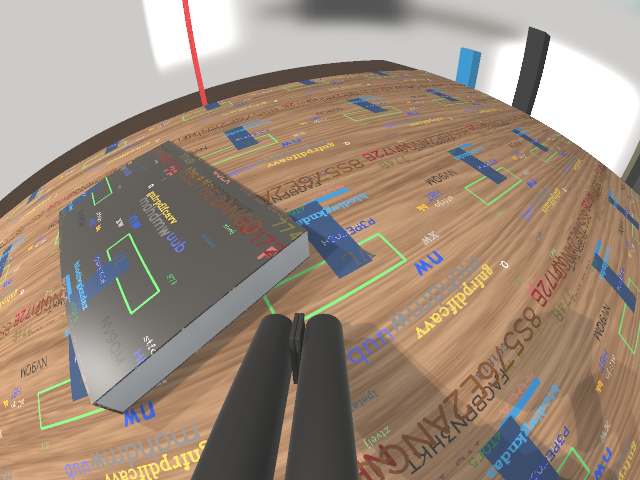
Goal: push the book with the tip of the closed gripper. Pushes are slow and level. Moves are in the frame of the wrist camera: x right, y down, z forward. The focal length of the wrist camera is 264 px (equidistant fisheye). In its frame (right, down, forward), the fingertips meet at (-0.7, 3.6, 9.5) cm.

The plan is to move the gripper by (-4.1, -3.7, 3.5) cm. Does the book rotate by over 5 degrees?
Yes.
